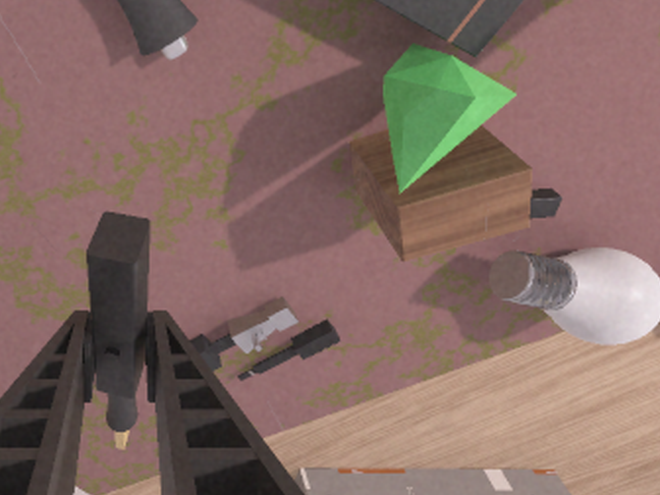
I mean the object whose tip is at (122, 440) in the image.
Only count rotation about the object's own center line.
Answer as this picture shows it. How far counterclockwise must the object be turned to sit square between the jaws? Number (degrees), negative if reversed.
14.7
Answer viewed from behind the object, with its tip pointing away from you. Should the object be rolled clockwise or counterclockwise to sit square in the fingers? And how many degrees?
14.7° counterclockwise
